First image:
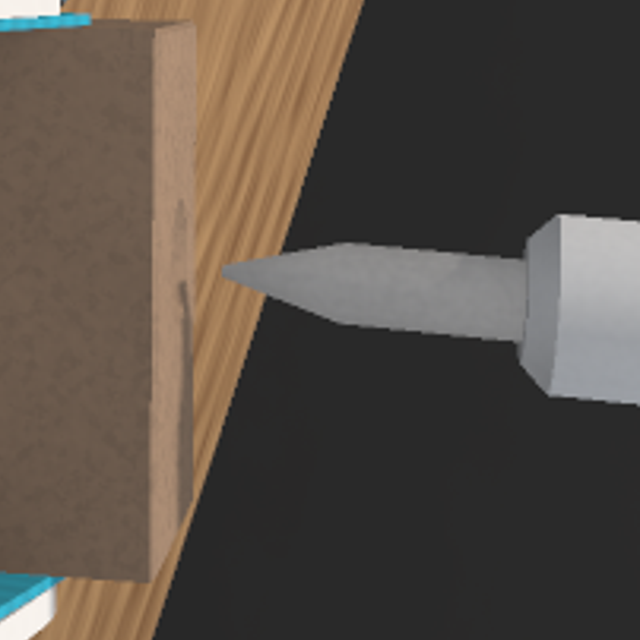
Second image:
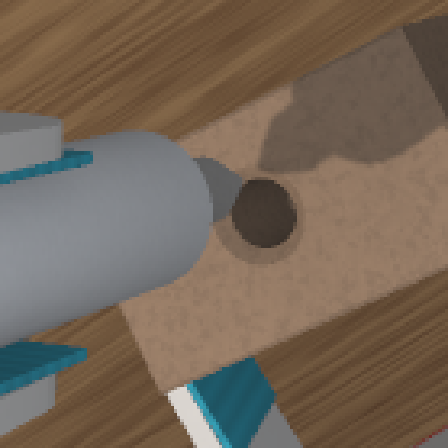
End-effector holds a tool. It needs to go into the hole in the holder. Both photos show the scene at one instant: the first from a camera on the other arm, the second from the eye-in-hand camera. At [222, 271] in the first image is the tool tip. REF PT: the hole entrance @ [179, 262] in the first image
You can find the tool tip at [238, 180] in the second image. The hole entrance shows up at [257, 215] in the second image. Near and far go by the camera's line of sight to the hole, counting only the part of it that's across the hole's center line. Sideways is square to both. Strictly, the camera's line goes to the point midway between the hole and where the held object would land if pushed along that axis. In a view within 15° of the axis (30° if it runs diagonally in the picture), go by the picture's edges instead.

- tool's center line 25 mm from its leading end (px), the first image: [570, 305]
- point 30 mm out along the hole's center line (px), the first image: [607, 279]
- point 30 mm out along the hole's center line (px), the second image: [115, 274]
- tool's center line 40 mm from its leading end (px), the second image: [53, 233]
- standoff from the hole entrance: 2.8 mm
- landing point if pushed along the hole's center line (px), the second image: [250, 176]
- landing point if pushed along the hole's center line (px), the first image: [185, 269]
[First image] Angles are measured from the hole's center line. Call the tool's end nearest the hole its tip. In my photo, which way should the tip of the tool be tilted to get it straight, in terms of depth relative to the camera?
Away from the camera
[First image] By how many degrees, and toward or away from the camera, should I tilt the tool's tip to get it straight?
1.7 degrees, away from the camera.
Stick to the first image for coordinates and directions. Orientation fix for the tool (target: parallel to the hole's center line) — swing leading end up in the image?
no
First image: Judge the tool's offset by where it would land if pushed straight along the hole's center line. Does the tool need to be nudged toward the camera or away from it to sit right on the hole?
Toward it
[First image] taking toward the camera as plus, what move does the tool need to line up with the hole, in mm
+3.6 mm
